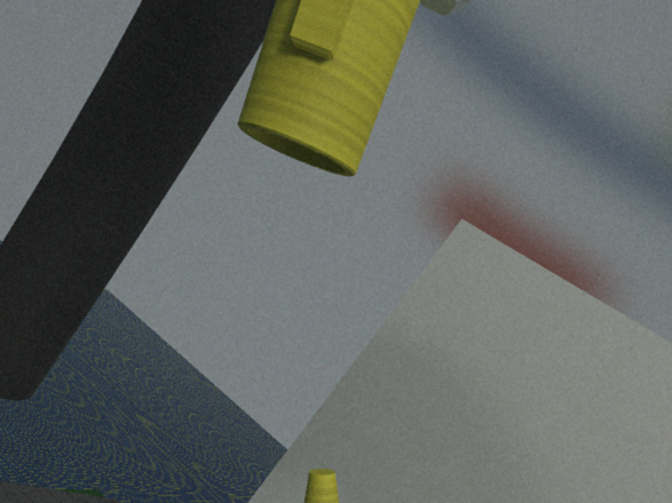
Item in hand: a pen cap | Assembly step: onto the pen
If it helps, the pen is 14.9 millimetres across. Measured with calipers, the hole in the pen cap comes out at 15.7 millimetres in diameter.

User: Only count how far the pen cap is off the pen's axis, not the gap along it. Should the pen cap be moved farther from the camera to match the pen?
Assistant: Yes

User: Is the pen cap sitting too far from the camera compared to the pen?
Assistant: No

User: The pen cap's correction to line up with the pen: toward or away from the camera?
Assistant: Away

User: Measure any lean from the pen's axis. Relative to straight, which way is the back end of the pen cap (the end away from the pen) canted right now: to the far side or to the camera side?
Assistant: Camera side

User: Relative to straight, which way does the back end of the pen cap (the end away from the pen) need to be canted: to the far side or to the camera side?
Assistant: Far side

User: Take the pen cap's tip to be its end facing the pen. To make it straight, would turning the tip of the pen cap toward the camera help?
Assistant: Yes

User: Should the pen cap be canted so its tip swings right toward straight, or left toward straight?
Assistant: Right

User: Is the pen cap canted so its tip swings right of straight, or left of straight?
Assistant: Left

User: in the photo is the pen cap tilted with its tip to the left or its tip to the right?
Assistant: left

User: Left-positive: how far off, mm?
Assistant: 4.8 mm
